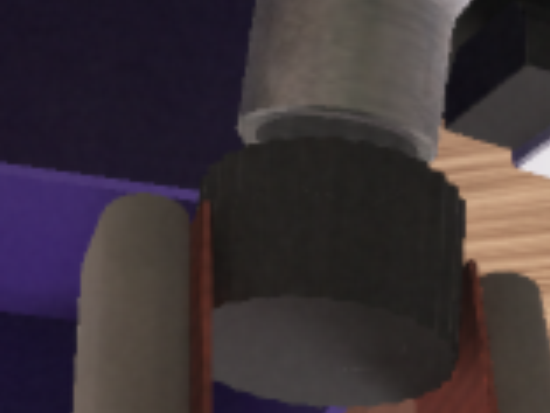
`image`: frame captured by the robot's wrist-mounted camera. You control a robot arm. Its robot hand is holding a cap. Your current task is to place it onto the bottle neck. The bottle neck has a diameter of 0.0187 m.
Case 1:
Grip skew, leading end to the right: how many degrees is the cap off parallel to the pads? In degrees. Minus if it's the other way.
1.7
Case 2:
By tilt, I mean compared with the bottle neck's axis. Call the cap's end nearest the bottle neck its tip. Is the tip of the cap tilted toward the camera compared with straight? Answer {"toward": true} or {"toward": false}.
{"toward": false}
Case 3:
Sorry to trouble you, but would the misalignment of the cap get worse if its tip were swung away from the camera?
Yes
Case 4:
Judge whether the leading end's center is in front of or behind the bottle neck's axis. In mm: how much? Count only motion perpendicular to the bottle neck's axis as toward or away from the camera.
1.3 mm in front
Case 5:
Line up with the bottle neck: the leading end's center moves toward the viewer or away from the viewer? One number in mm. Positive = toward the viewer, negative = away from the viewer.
-1.3
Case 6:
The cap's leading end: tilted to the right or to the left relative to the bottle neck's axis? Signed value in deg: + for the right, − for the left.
-1.8
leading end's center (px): [332, 204]
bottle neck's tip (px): [336, 145]
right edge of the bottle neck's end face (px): [436, 158]
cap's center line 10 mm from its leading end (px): [323, 304]
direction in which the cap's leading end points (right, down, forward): [0.08, -0.91, 0.42]
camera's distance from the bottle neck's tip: 15.7 cm
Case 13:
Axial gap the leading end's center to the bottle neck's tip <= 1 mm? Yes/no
no
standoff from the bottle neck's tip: 6.1 mm
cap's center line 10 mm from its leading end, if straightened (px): [318, 310]
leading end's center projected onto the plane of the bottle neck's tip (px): [341, 141]
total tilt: 11.8 degrees
